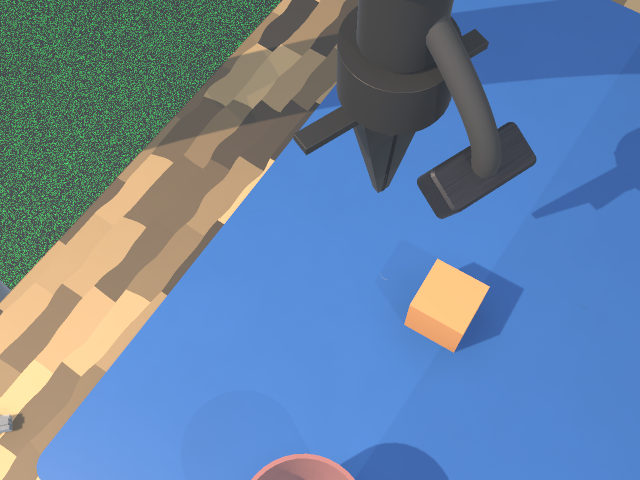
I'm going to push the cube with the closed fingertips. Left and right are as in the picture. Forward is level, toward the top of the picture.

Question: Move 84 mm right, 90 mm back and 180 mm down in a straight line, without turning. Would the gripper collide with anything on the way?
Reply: Yes.
